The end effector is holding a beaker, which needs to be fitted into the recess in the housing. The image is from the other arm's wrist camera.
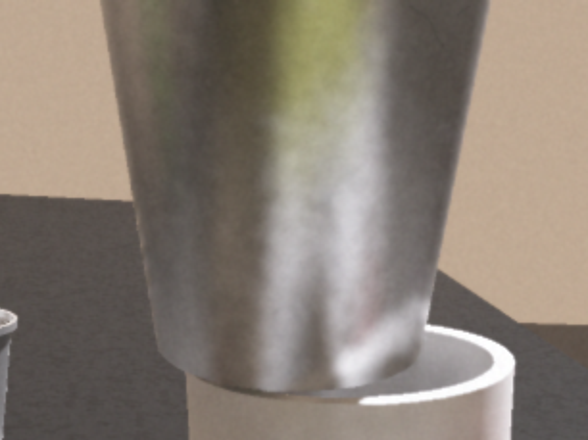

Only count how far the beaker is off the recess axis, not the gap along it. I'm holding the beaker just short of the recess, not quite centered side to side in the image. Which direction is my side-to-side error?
Leftward.
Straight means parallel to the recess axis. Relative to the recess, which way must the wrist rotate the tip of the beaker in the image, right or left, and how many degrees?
Right, 2 degrees
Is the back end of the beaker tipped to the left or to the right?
right
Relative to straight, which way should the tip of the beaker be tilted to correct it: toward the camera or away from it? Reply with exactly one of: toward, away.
toward
